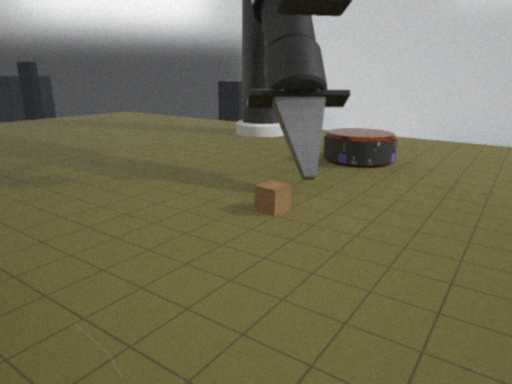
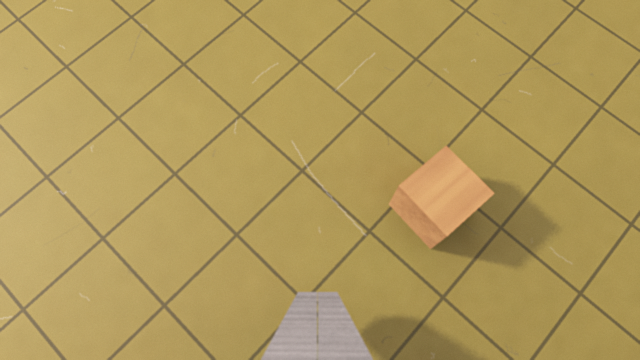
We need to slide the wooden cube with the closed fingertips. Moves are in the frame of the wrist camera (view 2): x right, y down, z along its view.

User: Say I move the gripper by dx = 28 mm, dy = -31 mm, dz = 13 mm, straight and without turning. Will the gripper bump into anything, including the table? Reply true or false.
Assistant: true

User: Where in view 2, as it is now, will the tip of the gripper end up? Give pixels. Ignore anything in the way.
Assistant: (408, 193)

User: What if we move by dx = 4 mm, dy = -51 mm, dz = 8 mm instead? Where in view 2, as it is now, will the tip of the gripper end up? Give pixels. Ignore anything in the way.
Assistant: (330, 126)
